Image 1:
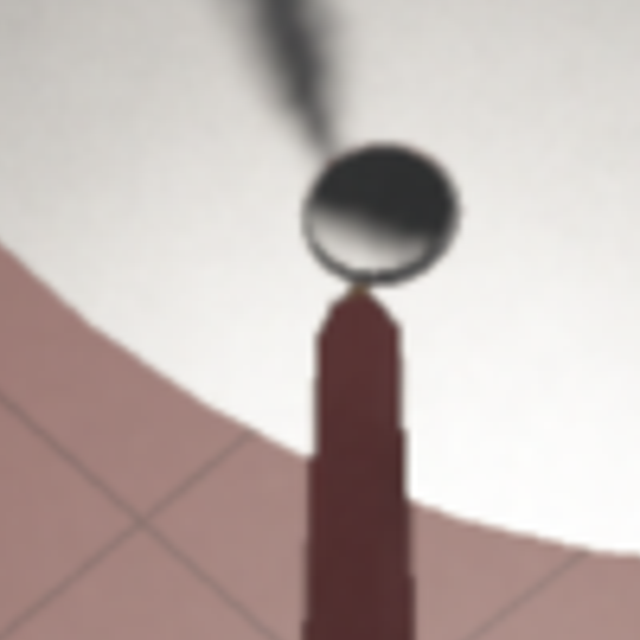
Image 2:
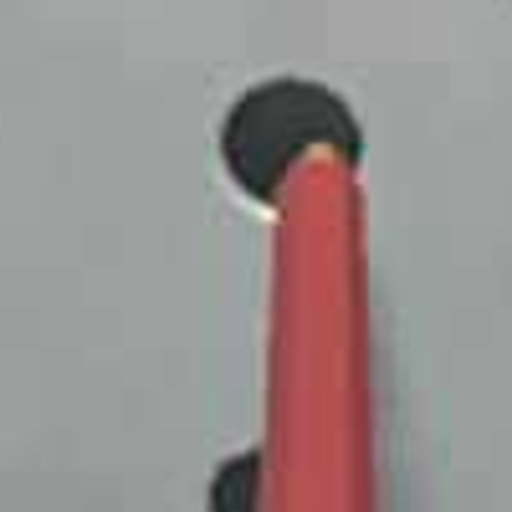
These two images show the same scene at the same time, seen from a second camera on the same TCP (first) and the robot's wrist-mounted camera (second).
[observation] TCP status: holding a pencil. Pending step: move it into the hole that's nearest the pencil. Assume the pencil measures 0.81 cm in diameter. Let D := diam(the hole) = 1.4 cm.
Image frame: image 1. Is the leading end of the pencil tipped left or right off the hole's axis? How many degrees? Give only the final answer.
4° right

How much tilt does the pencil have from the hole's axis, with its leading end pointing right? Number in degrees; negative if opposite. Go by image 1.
4

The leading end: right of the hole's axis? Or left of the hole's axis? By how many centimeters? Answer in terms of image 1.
0.35 cm left

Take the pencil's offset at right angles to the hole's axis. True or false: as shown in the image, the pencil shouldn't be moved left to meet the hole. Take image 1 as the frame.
True

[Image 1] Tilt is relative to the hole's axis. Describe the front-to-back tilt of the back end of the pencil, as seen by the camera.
Leaning toward the camera

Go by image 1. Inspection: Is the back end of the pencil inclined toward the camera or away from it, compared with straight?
The back end is inclined 6° toward the camera.

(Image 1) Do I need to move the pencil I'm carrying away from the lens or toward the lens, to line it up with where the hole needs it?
I need to move it toward the lens.

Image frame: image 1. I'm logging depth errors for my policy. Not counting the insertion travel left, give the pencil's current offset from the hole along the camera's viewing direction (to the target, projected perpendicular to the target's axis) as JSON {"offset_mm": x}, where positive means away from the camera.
{"offset_mm": 3.0}
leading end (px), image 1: (358, 284)
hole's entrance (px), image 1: (381, 215)
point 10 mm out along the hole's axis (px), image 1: (392, 261)
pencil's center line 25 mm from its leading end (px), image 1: (358, 394)
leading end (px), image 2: (319, 143)
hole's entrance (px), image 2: (290, 150)
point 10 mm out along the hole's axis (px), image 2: (280, 182)
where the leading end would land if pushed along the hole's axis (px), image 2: (325, 121)
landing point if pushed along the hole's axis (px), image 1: (351, 251)

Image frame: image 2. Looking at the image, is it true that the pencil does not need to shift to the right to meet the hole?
Yes

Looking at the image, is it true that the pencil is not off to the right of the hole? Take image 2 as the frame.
No
